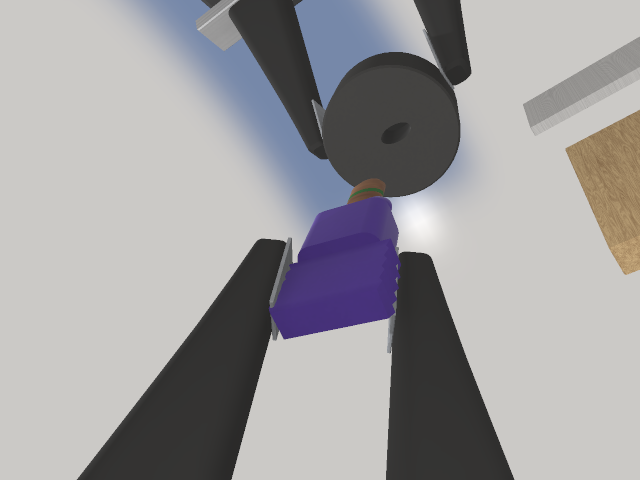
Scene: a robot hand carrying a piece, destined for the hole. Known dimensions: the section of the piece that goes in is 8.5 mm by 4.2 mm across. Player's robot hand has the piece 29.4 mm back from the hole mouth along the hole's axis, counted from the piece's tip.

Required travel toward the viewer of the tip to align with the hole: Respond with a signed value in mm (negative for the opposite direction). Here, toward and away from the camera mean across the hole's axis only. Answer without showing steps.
+3
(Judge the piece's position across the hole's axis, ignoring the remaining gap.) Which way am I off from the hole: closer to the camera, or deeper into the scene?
Deeper into the scene.
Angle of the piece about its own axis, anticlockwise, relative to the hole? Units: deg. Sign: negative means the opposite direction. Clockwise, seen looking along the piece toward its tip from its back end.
-11
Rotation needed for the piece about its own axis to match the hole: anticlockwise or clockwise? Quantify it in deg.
11 degrees anticlockwise
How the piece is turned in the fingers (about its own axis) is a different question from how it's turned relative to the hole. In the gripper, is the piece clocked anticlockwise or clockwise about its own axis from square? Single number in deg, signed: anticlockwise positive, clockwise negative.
+24
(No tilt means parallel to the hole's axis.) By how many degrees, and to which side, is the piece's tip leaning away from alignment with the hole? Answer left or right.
2 degrees, right
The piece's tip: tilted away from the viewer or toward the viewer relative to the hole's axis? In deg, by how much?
1 degree away
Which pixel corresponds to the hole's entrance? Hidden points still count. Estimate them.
(395,133)
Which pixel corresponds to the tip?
(370,184)
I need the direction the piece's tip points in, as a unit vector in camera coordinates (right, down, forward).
[0.21, -0.49, 0.85]
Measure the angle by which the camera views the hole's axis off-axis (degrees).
20
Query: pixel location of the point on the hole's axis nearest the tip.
(389,175)
